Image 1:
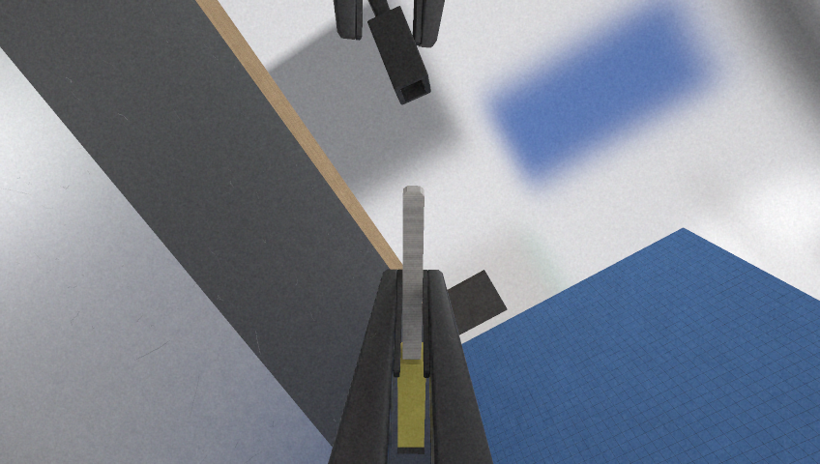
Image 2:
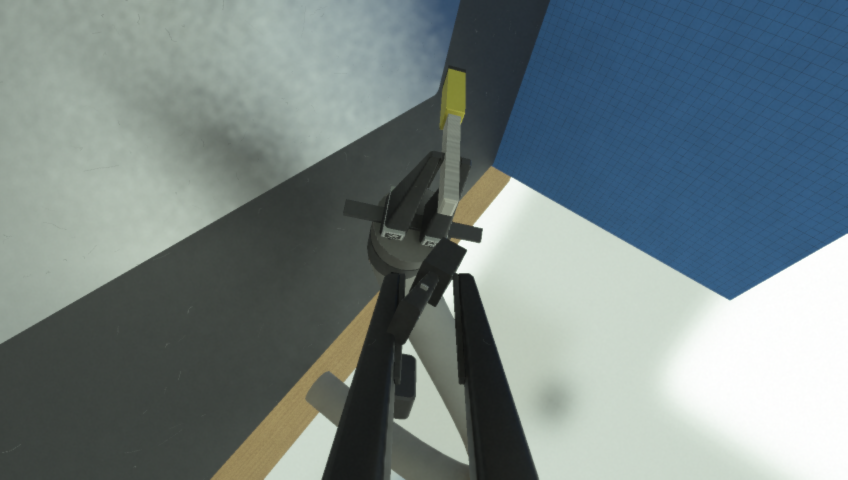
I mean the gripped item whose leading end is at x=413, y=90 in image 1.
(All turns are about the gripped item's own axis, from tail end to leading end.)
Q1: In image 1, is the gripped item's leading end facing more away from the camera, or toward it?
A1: toward
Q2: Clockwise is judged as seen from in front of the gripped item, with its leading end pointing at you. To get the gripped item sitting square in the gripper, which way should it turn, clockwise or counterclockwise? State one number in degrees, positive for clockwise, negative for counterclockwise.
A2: 23
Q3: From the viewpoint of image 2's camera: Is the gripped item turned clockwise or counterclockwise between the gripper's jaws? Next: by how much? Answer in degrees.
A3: clockwise, 23°
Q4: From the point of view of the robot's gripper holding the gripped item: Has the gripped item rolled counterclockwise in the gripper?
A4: no
